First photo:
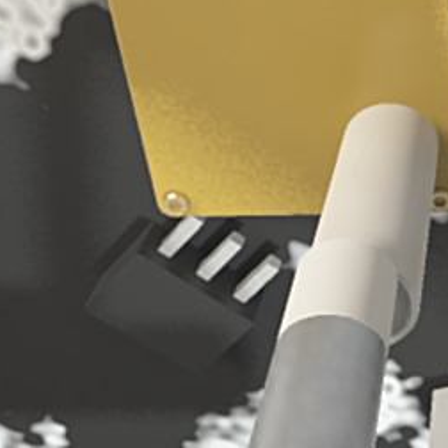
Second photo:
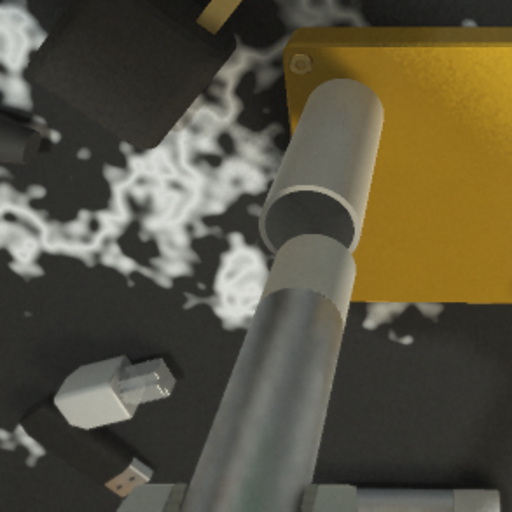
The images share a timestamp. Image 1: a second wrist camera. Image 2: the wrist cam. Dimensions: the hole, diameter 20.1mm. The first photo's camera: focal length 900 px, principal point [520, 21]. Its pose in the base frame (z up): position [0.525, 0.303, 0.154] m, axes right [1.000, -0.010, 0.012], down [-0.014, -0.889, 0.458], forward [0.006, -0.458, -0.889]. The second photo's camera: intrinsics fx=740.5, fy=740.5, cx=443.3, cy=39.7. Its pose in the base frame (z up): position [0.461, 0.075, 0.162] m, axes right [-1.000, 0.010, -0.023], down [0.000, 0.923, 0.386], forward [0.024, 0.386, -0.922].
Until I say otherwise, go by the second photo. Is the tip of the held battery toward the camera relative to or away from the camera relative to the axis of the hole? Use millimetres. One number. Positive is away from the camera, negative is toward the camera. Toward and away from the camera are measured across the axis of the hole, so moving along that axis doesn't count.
8.5
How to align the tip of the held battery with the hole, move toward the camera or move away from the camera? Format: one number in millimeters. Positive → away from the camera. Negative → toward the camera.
-8.5
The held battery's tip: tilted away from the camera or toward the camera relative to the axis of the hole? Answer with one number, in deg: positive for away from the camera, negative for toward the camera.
1
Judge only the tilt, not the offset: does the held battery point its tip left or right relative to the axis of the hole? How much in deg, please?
Right, 1 degree
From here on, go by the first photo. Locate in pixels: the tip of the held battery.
[348, 275]
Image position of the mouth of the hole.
[359, 306]
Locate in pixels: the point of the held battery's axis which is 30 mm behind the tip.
[318, 416]
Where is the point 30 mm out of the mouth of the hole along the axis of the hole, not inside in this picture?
[331, 444]
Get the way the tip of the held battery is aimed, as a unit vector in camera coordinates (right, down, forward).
[-0.02, -0.48, 0.88]
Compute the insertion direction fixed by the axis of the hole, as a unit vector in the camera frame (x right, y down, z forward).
[-0.01, -0.46, 0.89]
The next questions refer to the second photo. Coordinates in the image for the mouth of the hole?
[309, 228]
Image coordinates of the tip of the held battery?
[315, 266]
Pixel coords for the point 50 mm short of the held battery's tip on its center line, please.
[257, 466]
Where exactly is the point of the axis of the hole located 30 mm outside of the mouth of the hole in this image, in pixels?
[279, 328]
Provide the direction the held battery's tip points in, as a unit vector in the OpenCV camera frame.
[0.03, -0.37, 0.93]
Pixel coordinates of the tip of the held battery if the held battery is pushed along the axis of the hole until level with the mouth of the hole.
[316, 261]
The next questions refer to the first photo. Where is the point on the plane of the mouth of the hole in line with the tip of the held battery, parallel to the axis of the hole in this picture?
[349, 269]
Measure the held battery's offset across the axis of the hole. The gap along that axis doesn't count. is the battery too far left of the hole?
yes
